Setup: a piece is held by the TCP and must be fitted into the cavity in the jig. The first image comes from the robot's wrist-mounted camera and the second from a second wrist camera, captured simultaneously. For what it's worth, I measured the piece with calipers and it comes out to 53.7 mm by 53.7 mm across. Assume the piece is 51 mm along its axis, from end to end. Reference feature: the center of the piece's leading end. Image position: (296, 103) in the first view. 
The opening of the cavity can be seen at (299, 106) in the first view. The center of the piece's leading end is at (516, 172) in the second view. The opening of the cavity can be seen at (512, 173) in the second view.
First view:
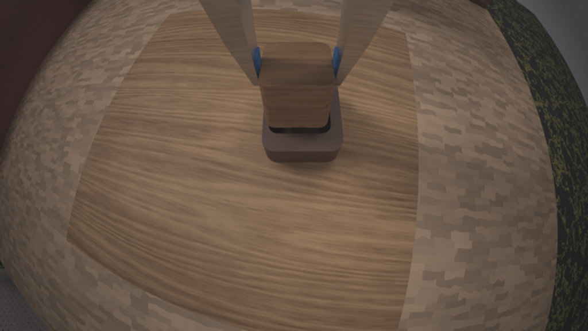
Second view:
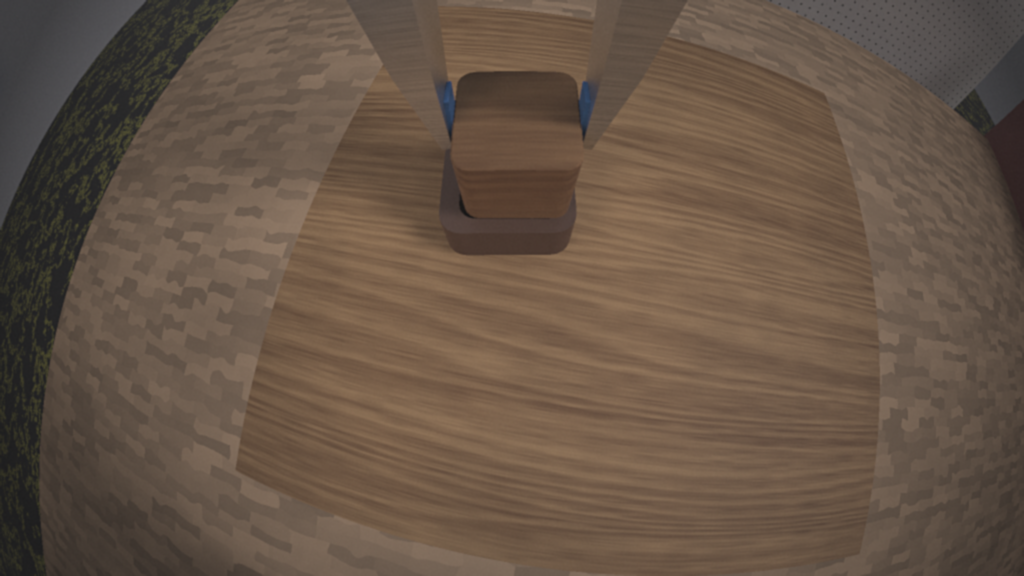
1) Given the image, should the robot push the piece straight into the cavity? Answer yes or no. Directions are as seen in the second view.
No. Tilt the piece's back end 6° to the far side, pivoting on its bottom. Move the piece 2.4 mm left and 1.3 mm to the far side. Then slide it straight in.
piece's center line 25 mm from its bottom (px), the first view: (296, 84)
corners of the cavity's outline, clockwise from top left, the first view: (271, 84), (327, 83), (331, 133), (268, 133)
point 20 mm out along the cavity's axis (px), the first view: (299, 93)
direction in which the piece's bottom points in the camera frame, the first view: [0.00, 0.42, 0.91]
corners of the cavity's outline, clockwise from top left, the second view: (464, 136), (560, 135), (566, 218), (458, 219)
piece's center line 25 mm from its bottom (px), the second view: (516, 147)
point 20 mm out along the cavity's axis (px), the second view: (512, 150)
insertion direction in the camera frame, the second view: [0.00, 0.32, 0.95]
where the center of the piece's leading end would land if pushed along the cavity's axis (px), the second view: (516, 175)
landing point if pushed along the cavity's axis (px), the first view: (296, 105)
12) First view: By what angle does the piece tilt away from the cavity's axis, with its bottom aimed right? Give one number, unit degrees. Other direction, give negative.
0
